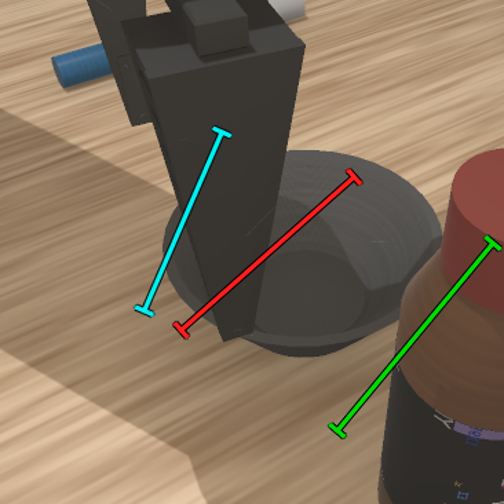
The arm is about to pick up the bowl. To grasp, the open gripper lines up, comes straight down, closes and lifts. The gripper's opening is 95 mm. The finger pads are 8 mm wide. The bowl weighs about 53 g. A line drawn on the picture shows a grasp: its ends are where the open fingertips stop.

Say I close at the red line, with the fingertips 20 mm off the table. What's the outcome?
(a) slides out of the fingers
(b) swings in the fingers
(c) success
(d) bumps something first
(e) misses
c
